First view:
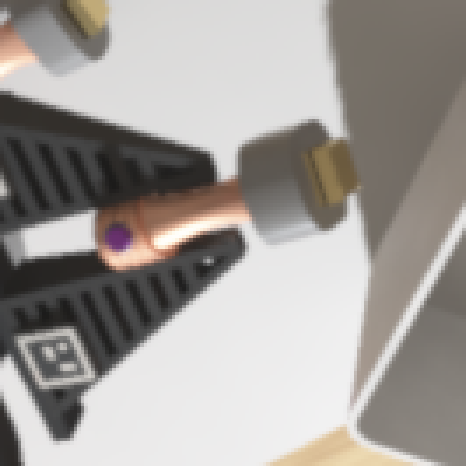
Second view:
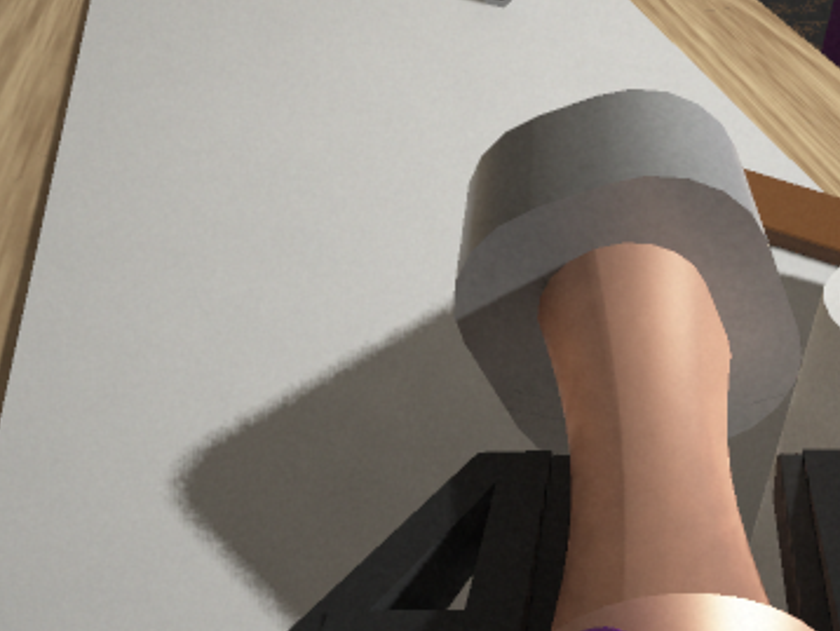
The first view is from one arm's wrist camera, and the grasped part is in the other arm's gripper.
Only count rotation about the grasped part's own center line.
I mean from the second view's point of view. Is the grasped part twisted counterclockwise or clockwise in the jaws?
counterclockwise
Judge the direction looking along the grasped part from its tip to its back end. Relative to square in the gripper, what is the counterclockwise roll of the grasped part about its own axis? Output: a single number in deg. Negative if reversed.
-19
